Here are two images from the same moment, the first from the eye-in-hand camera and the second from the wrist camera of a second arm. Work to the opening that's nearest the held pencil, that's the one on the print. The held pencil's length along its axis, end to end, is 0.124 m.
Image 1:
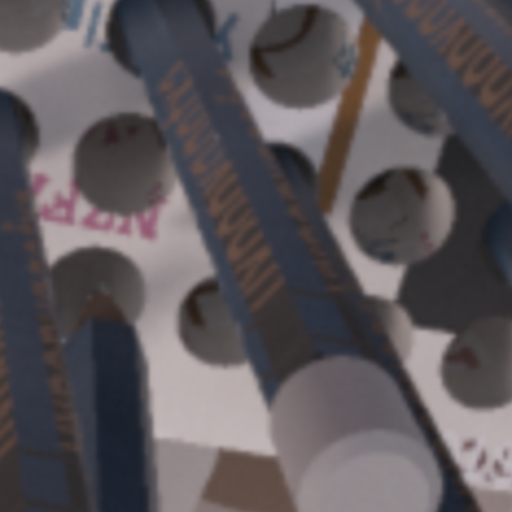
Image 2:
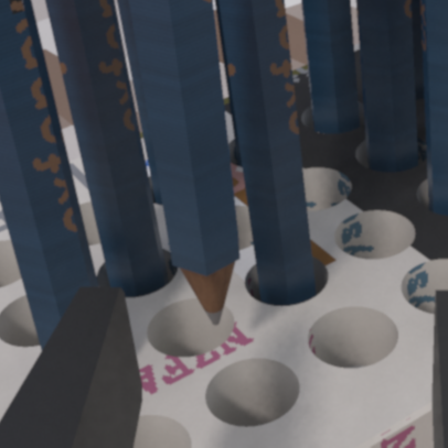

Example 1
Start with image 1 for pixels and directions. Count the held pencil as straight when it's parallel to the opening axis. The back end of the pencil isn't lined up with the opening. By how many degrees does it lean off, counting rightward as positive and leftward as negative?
-6°
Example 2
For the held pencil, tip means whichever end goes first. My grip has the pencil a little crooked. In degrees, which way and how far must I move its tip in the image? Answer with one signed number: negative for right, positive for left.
6°
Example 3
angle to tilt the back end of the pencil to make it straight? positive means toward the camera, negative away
+6°
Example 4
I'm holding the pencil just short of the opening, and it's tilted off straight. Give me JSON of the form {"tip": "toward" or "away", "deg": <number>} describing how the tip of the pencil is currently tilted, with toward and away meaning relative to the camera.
{"tip": "toward", "deg": 6}
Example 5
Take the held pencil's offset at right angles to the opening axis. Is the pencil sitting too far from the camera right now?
No
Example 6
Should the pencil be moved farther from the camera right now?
Yes
